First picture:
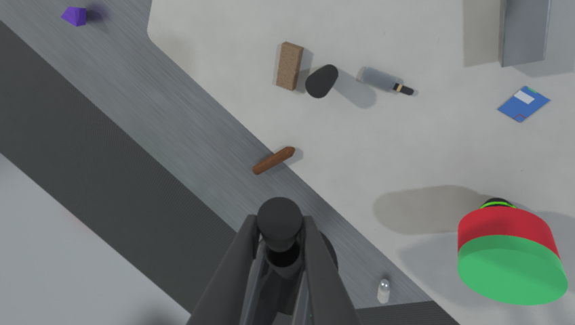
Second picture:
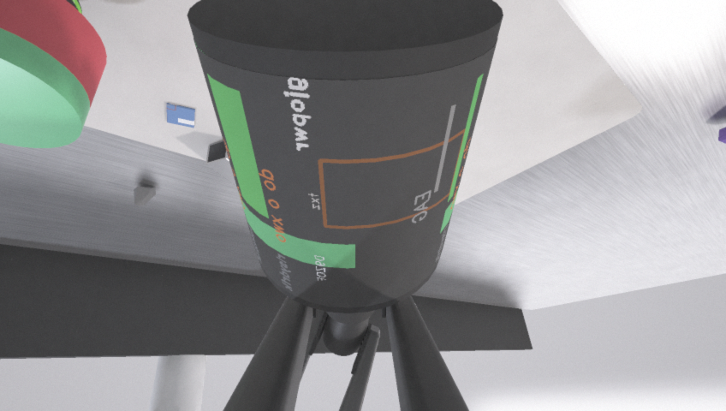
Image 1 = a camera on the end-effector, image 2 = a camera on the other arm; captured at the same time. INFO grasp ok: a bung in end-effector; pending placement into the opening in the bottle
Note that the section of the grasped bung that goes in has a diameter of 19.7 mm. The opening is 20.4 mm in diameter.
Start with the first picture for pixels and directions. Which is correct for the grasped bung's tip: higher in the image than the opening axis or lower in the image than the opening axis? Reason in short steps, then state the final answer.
Tip at (279, 237), opening at (282, 249)
Gap along the axis ≈ 10.6 mm
Pushed straight in, it lands at (283, 242)
Its miss has a component of 6.7 px up in the image
Scale that way ≈ 1.72 px/mm
Offset = 6.7 / 1.72 = 3.9 mm
Answer: higher

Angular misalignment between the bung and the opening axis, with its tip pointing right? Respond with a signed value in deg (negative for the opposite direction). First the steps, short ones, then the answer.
Tip at (279, 237)
30 mm back along its center line: (279, 218)
If it were straight, that would be at (267, 217)
The difference has a component of 11.6 px right
At about 2.12 px/mm, that's 11.6 / 2.12 = 5.5 mm
Its rear end leans asin(5.5 / 30) = 11° that way, so its tip points left
Answer: -11
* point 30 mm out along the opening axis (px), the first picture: (271, 233)
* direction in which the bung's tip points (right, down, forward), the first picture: [0.00, 0.52, 0.86]
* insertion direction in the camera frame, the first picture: [0.18, 0.52, 0.83]
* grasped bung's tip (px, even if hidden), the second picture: (353, 305)
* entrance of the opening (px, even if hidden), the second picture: (350, 299)
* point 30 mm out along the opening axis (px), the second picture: (350, 334)
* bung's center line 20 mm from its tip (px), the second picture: (346, 326)
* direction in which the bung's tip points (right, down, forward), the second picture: [0.18, -0.70, -0.70]
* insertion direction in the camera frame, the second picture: [0.00, -0.74, -0.67]
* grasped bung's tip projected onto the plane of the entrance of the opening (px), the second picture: (353, 292)

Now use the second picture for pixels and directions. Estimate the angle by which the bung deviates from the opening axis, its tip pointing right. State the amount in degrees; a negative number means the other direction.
10

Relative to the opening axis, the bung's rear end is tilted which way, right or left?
left
